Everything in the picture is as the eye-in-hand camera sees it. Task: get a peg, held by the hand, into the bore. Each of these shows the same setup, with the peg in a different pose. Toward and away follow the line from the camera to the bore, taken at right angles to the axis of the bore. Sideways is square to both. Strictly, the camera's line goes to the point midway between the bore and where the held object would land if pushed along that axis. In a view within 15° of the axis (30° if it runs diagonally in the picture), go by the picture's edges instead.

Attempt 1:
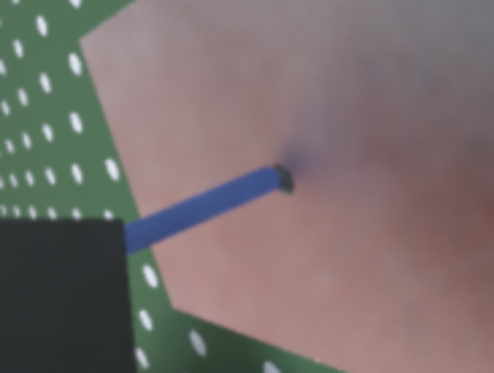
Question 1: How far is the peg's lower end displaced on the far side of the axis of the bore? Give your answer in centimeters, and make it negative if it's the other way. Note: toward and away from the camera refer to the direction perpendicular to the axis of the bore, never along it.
+0.05

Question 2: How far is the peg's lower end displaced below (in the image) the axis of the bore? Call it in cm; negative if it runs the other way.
-0.10
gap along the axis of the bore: 0.02 cm

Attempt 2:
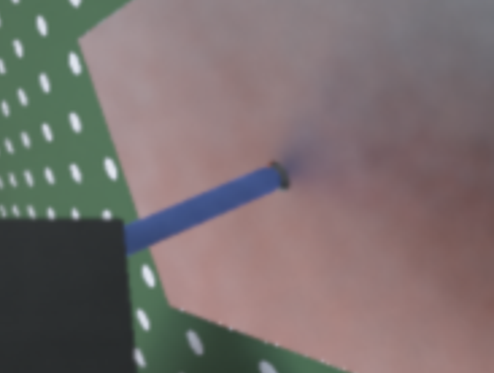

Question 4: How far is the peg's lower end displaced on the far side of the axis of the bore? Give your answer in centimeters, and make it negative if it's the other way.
-0.01

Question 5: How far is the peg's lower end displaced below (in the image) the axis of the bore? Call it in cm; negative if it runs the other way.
-0.02
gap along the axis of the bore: 0.02 cm

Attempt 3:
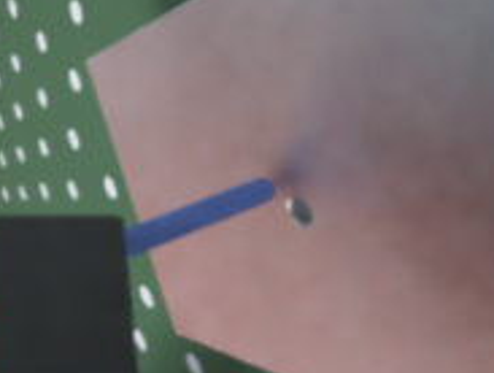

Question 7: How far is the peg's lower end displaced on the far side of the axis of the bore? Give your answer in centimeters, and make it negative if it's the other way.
+0.29

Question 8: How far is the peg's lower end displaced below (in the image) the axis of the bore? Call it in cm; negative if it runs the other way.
-0.55
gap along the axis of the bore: 0.07 cm

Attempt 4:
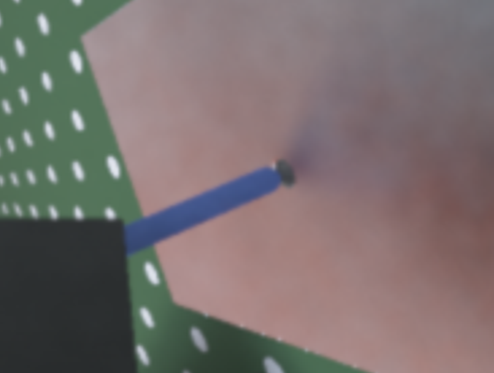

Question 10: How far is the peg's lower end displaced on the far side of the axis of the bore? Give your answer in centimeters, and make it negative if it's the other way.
+0.01

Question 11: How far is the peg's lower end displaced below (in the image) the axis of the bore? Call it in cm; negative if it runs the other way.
0.00
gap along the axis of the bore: 0.12 cm

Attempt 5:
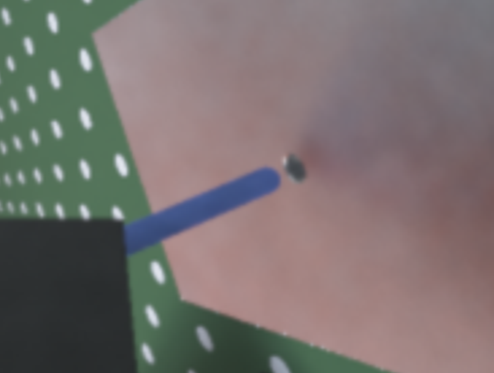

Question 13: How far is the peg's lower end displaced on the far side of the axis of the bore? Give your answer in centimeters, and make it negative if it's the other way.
-0.01
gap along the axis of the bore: 0.37 cm

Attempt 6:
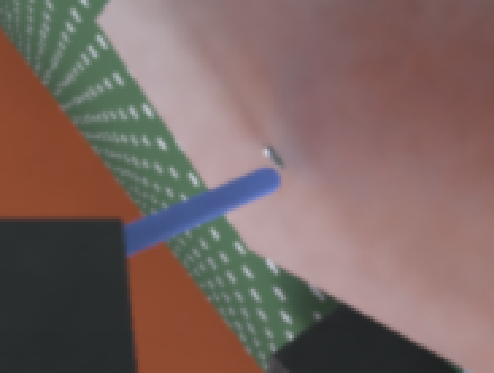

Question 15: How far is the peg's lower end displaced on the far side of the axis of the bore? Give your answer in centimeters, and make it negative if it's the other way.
+0.12

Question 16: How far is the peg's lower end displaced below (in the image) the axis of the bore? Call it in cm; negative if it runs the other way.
+0.28
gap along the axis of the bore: 0.11 cm

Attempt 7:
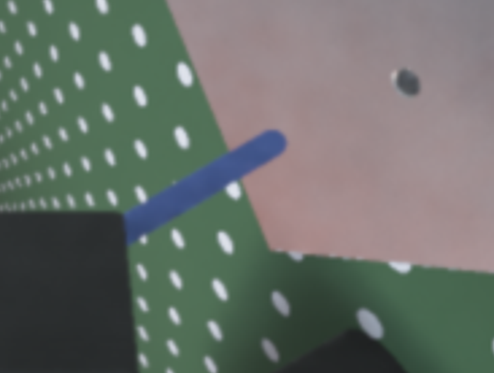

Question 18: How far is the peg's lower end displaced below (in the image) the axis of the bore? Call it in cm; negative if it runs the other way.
-0.02
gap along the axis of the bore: 2.63 cm

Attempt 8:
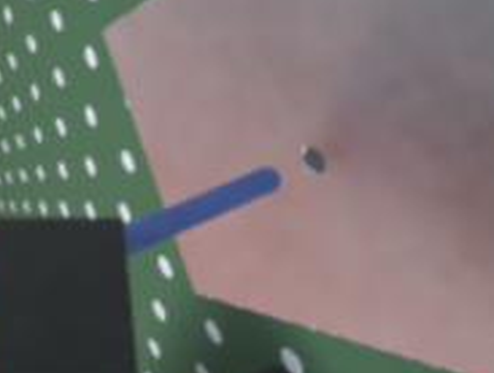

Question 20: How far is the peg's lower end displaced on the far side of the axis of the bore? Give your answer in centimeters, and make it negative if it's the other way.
0.00

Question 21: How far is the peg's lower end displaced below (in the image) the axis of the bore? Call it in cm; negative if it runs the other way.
0.00
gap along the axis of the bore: 0.78 cm
